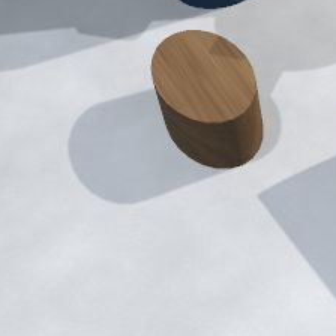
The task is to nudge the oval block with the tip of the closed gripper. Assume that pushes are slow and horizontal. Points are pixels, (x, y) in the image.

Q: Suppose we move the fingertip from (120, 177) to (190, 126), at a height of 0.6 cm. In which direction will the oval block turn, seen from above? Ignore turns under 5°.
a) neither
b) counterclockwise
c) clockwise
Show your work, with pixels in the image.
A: In the image, it goes mostly right.
The center of mass is at (207, 97). Projected to the push's height, it's at (210, 110).
The push's line passes through the center of mass.
Pushing right, through the center of mass, slides it with almost no turn.
Answer: a
